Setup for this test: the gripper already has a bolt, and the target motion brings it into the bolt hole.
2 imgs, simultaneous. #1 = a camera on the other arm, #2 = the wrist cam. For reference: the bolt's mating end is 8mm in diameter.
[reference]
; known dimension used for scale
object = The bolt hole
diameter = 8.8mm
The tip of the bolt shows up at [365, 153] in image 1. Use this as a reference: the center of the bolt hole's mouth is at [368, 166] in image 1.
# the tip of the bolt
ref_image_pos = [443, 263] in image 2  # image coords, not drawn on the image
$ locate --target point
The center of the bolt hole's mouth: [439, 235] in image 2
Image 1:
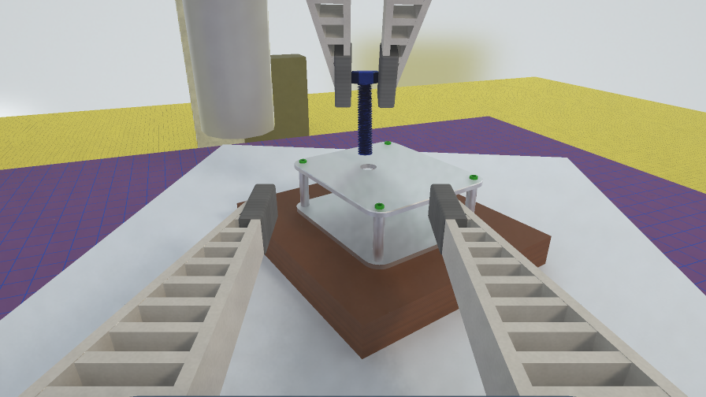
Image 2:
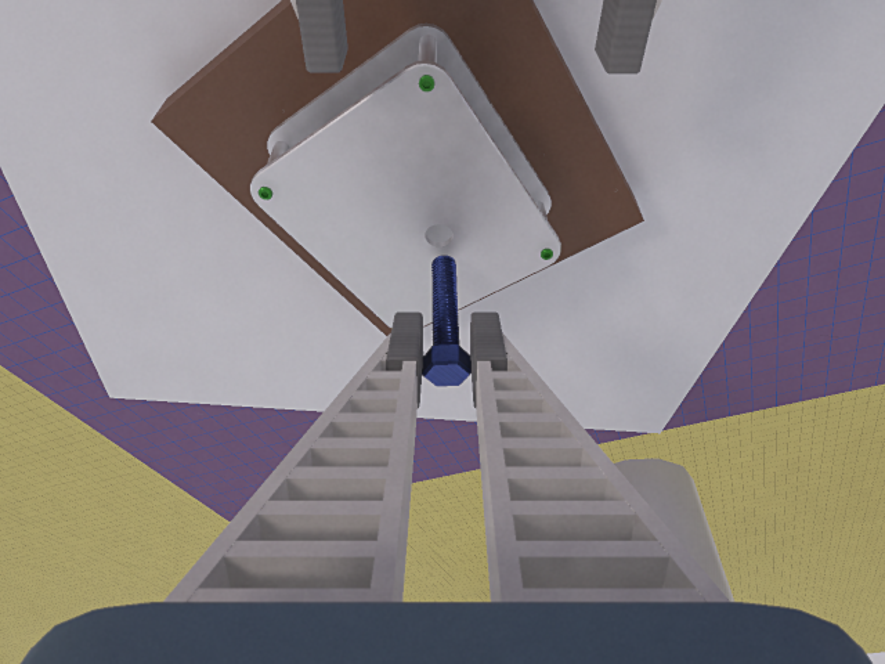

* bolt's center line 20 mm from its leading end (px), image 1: [364, 116]
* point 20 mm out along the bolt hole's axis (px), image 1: [369, 129]
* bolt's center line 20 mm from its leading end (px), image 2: [445, 312]
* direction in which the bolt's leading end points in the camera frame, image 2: [-0.02, -0.80, 0.60]
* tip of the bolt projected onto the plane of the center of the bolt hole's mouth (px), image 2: [443, 253]
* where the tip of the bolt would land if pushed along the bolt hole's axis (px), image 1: [365, 162]

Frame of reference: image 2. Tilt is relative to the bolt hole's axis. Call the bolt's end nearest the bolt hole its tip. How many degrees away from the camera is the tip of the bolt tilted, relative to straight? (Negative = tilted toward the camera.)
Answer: -6.6°

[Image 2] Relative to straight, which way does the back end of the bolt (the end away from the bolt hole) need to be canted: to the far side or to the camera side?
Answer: Camera side

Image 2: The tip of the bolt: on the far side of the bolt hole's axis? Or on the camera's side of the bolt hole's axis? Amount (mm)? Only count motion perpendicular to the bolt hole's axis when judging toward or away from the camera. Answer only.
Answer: 7 mm to the far side

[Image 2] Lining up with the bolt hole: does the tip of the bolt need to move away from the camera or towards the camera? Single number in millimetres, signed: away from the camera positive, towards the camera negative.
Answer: -7
